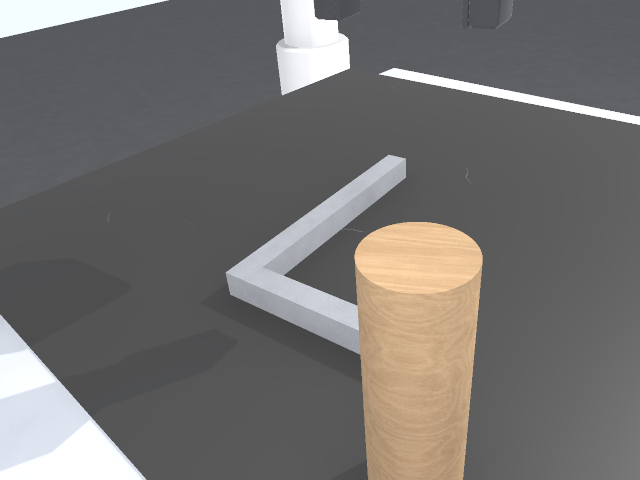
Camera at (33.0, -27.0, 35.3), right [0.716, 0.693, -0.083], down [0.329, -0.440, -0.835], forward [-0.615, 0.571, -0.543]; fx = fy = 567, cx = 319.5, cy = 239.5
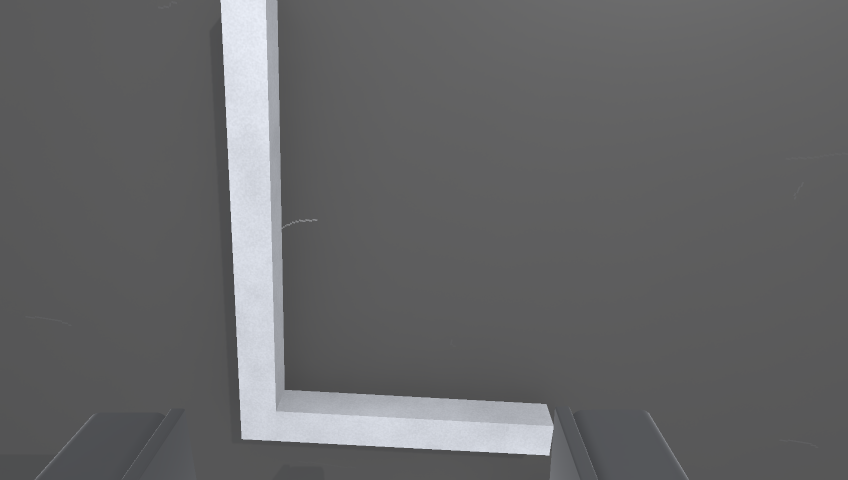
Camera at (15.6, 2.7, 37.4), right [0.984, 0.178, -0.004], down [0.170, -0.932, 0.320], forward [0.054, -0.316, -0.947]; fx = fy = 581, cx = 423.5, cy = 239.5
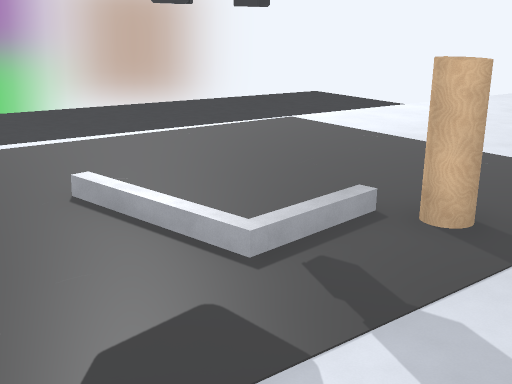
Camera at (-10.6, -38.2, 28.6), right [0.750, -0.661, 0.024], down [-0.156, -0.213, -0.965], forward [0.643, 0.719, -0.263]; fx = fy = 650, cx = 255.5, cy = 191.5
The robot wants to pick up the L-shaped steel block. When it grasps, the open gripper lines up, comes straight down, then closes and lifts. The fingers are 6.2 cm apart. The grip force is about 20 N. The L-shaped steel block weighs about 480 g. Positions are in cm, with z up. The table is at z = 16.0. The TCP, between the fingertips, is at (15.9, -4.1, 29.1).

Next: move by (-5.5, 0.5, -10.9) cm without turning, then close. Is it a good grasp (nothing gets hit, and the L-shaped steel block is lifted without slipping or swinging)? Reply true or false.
false

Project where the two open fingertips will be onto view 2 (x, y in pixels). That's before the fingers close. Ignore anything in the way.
(155, 207) and (335, 206)

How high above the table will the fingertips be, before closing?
2.2 cm
